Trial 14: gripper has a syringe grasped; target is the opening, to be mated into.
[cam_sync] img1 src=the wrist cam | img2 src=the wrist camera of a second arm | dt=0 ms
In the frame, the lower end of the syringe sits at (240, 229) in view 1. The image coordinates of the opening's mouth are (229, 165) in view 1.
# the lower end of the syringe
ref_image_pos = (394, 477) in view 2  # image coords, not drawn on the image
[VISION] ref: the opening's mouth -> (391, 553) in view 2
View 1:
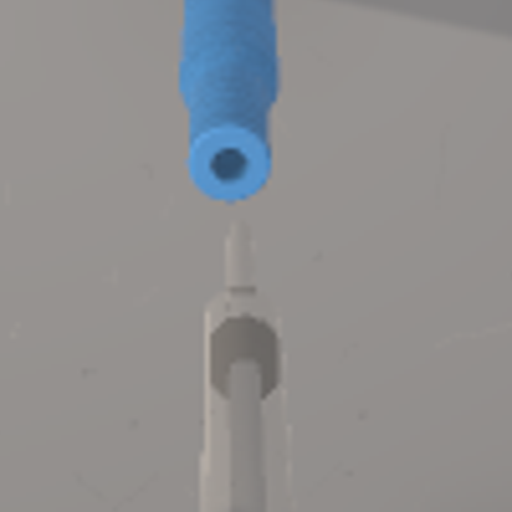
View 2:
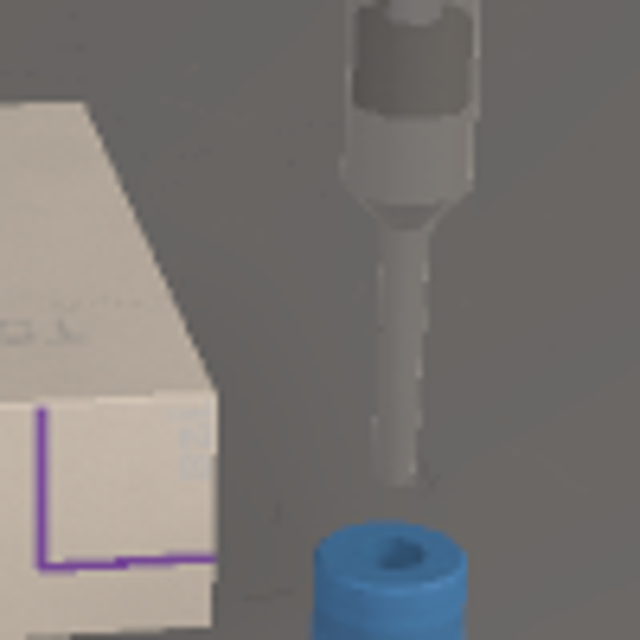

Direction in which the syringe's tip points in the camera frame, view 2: [-0.03, 0.90, 0.44]
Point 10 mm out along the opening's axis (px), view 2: (398, 426)
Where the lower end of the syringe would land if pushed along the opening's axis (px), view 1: (240, 222)
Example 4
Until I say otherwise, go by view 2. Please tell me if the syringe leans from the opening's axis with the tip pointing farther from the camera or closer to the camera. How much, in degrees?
0°
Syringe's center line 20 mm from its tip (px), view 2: (405, 222)
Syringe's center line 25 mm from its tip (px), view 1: (243, 327)
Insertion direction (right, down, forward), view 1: [-0.02, -0.48, 0.88]
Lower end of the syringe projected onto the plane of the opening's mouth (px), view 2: (393, 500)
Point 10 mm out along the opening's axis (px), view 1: (229, 199)
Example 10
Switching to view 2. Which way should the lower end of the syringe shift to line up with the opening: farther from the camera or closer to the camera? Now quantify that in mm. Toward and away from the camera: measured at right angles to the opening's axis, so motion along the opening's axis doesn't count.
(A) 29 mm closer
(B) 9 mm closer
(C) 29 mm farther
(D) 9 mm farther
B
